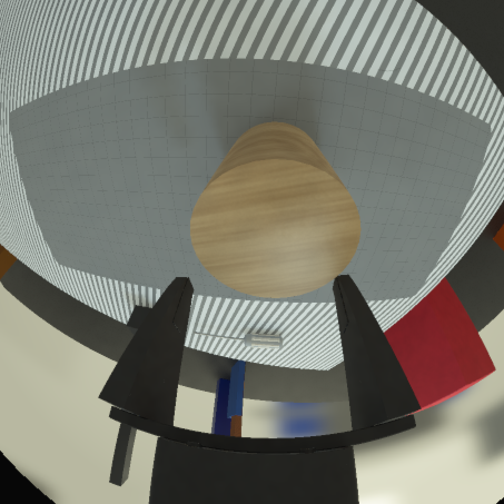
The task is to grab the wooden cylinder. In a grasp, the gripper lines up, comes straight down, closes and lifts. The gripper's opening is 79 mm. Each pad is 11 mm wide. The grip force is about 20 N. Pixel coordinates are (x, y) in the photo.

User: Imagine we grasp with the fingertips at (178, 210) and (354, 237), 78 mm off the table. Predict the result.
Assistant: It's held firmly, and lifts cleanly.
